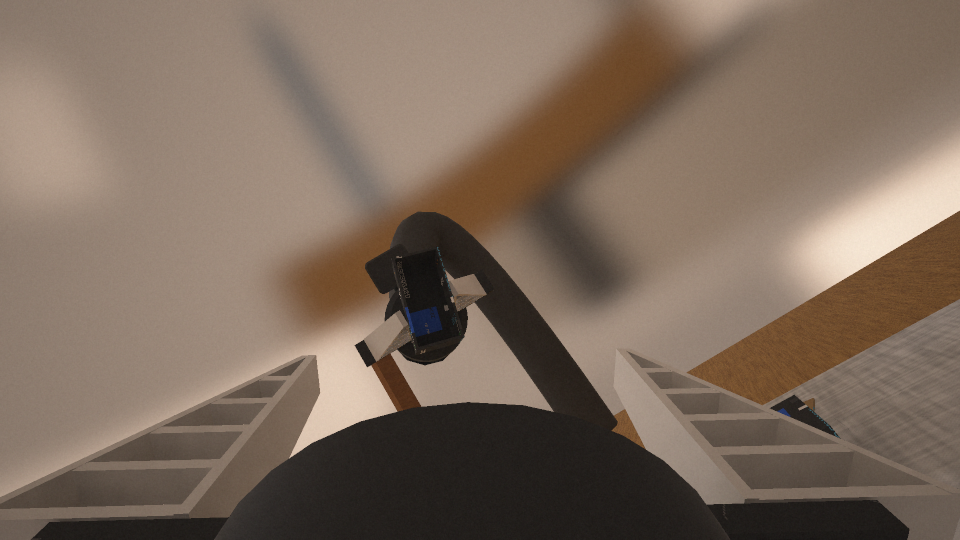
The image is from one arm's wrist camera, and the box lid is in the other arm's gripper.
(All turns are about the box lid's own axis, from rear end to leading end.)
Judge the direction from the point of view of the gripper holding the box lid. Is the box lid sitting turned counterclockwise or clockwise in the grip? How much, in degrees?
16° counterclockwise
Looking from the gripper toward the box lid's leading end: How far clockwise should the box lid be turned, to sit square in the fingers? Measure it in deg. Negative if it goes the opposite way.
16
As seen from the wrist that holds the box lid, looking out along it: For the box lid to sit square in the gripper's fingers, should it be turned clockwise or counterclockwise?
clockwise
